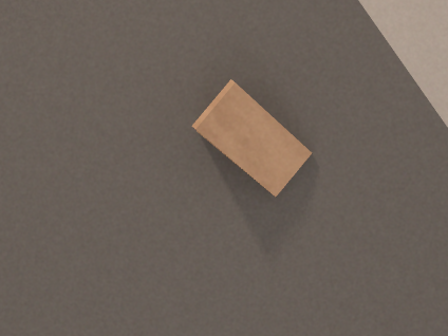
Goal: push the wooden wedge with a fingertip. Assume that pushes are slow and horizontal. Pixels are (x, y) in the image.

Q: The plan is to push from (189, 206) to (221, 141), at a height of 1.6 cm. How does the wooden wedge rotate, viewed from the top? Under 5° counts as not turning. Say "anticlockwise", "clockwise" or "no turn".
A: clockwise
